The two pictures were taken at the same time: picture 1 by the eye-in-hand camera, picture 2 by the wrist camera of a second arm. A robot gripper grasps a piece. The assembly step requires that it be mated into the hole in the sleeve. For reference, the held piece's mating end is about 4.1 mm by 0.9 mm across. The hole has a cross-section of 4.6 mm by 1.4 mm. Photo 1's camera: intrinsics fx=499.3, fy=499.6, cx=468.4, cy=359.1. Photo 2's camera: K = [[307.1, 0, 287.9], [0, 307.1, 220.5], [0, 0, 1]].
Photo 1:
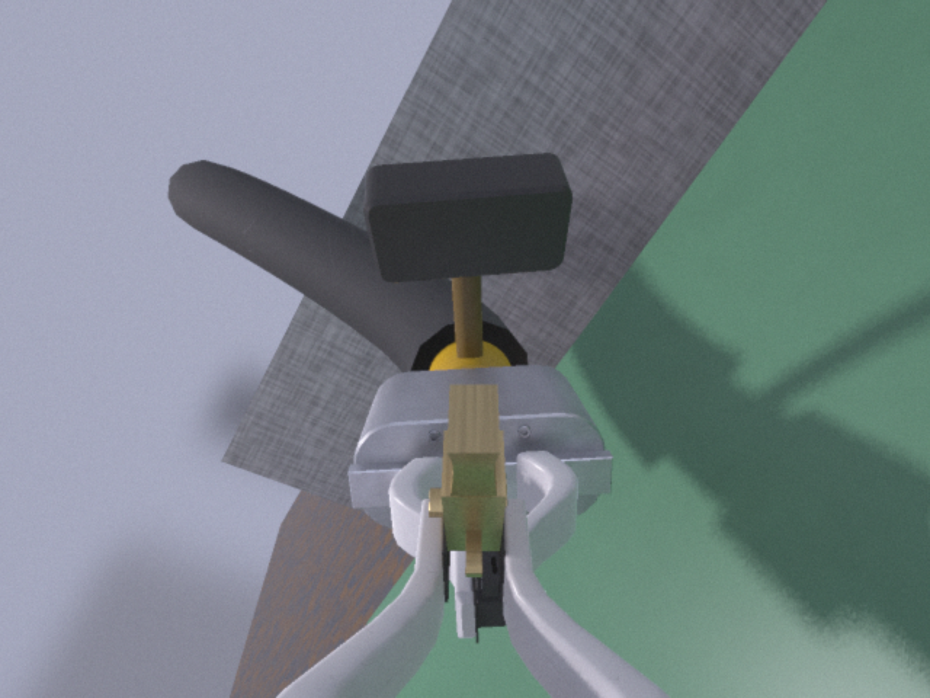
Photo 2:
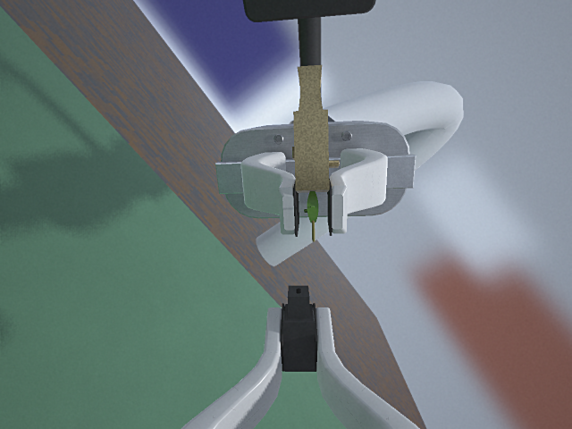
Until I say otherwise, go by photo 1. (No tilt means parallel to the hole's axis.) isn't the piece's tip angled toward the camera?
no
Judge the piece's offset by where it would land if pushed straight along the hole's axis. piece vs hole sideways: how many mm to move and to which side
4.9 mm, right
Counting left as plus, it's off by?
4.9 mm
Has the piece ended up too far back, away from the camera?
No
